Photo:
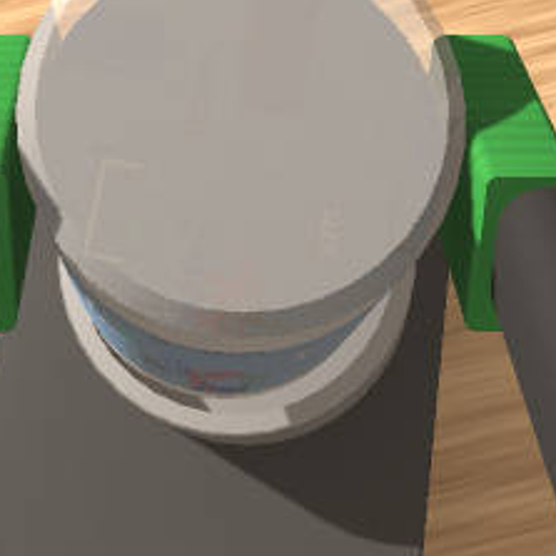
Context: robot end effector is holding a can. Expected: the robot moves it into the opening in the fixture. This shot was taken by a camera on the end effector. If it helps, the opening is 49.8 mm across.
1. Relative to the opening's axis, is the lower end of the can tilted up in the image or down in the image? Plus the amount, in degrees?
0 deg
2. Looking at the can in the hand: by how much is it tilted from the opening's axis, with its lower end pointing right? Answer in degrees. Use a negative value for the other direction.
-7
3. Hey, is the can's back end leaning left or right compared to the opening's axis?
right
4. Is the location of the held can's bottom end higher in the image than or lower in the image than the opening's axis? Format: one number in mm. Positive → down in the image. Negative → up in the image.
+2.8
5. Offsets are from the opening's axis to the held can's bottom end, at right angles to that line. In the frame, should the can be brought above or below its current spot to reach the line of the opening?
Above
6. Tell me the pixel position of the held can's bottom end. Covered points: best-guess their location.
[223, 242]
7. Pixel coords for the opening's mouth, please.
[234, 247]
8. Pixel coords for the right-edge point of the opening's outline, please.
[394, 243]
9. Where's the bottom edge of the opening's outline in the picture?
[236, 414]
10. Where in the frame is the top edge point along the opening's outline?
[232, 94]
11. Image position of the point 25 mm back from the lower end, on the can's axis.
[228, 205]
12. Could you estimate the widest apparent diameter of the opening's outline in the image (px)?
320
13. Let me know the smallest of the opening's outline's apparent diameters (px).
315
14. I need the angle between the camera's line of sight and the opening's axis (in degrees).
12
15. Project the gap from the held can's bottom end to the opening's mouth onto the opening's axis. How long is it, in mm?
Hard to tell from nearly end-on: about 8 to 30 mm. A side view would help.
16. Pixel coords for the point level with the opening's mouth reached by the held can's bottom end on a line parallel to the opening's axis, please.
[234, 265]
